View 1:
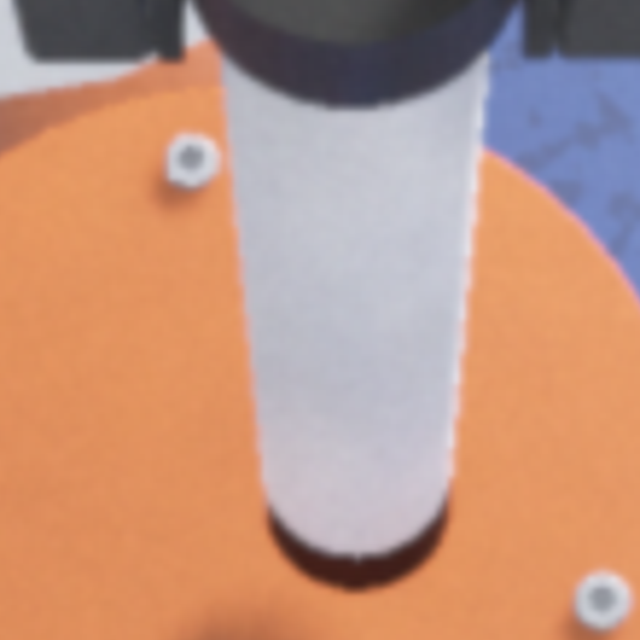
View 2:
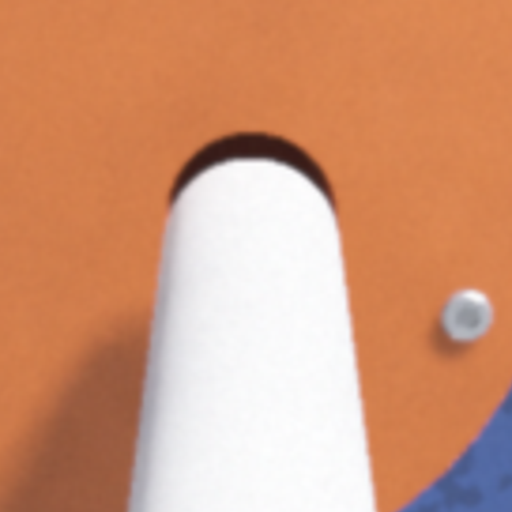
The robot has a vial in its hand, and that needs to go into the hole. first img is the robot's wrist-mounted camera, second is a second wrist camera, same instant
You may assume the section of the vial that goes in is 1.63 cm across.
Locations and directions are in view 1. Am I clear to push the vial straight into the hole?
Yes. It's lined up and straight, so slide it straight in.
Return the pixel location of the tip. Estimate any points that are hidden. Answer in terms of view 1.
(356,467)
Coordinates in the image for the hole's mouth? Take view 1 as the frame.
(357,501)
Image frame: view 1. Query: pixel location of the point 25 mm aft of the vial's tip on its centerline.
(355,368)
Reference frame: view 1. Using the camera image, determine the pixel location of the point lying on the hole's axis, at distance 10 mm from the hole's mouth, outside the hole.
(357,467)
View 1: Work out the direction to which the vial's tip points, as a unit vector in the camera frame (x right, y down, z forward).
[-0.02, 0.25, 0.97]
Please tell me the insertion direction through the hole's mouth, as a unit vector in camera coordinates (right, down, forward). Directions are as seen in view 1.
[-0.02, 0.25, 0.97]
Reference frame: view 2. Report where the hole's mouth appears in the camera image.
(251,218)
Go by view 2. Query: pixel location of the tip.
(250,245)
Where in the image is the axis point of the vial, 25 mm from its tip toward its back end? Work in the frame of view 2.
(250,334)
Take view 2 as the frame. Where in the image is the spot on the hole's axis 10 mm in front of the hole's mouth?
(251,248)
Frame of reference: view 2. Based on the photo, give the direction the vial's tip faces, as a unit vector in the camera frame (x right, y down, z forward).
[0.00, -0.49, 0.87]
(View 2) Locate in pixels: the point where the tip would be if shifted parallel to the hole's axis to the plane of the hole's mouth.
(250,216)
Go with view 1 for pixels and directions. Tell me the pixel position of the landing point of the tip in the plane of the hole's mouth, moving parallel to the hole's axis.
(356,499)
